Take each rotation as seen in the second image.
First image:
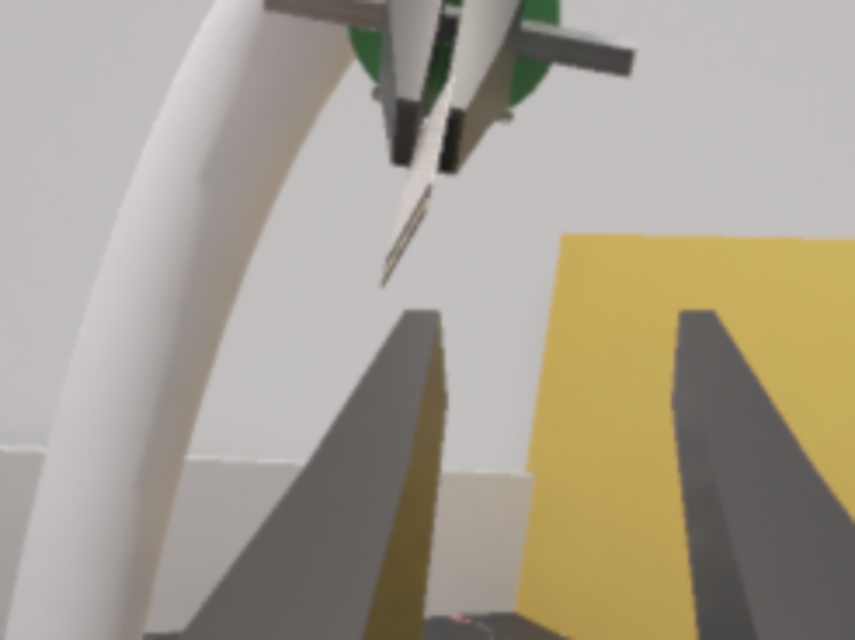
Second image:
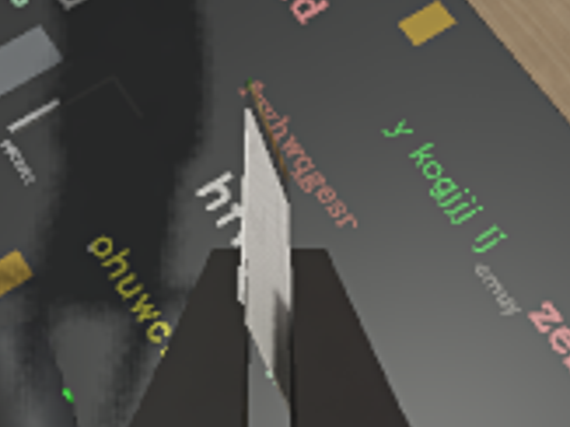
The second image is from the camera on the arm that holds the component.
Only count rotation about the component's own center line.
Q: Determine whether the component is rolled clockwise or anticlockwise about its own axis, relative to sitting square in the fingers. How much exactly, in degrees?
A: Anticlockwise, 20°
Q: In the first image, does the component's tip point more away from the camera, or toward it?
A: Toward
